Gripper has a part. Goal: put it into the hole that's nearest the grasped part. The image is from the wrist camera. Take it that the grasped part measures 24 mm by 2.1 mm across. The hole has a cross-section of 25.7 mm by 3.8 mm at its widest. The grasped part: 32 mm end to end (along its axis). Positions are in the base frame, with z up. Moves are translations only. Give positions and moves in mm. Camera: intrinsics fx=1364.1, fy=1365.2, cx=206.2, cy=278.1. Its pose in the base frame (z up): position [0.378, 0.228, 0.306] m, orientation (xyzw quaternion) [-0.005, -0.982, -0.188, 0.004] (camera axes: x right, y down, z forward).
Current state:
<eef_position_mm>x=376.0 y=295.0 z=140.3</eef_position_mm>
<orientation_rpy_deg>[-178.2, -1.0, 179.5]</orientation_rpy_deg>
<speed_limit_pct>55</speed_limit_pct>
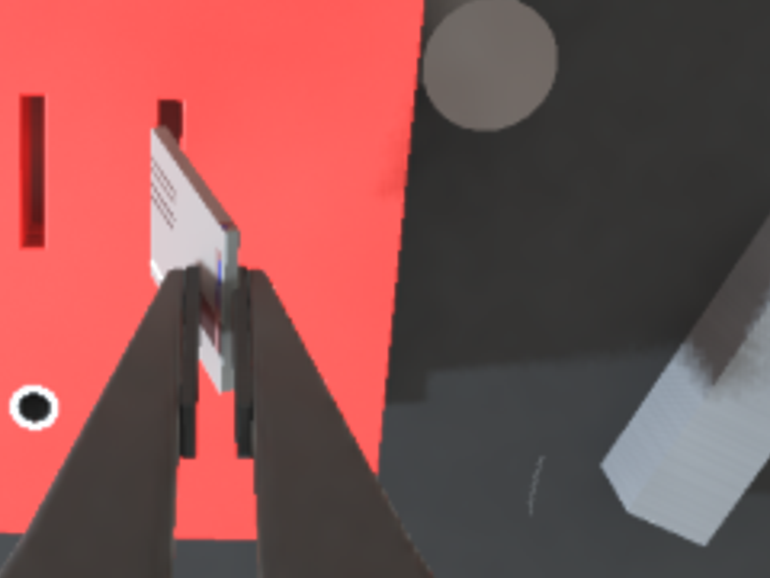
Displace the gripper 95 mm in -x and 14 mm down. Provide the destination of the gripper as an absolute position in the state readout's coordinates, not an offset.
x=281.0 y=295.0 z=126.3
